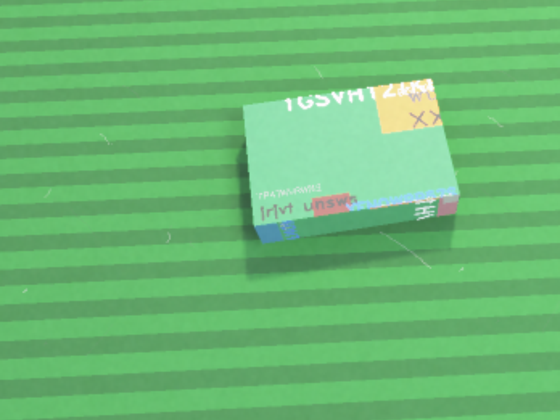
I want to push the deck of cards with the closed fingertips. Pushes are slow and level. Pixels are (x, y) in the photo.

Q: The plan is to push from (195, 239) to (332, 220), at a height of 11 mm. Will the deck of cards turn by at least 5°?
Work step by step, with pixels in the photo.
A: In the photo, it goes mostly right.
The center of mass is at (349, 159). Projected to the push's height, it's at (348, 155).
The push's line passes below the center of mass.
Pushing right, below the center of mass, turns it counterclockwise.
Answer: Yes.
